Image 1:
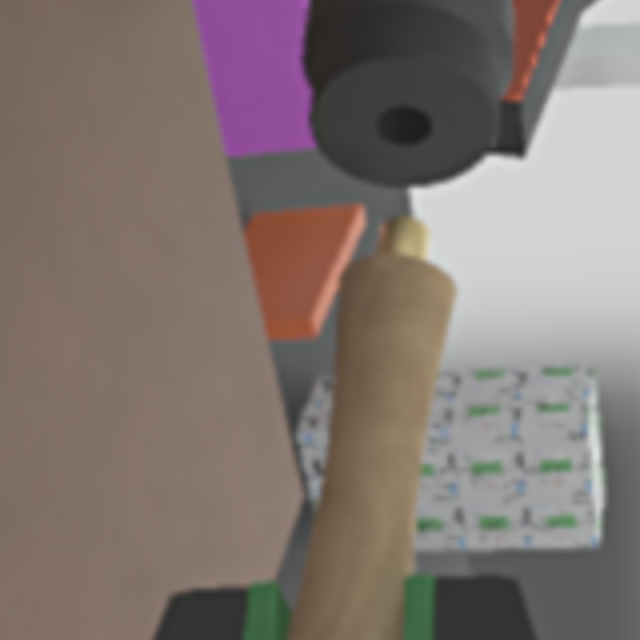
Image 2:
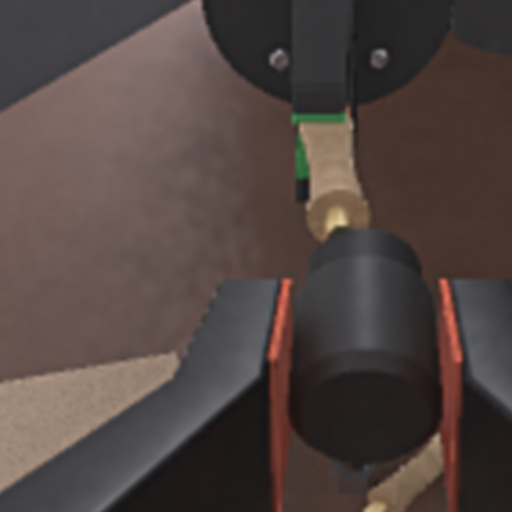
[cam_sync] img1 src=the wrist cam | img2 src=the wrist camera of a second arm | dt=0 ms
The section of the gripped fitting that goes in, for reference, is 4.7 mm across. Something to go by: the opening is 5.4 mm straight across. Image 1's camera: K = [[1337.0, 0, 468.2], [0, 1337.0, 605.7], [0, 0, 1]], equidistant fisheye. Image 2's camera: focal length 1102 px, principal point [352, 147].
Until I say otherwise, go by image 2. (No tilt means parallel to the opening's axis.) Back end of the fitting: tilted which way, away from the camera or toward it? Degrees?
Away from the camera, 5.6°

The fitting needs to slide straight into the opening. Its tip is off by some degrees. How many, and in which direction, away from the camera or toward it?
5.6 degrees, toward the camera.

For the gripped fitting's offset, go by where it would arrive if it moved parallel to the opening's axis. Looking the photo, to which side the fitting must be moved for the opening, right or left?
Right

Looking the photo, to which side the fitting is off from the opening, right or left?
Left

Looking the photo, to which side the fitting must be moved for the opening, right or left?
Right

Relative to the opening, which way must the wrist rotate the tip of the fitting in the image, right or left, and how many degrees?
Left, 4.6 degrees

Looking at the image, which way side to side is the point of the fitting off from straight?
Right
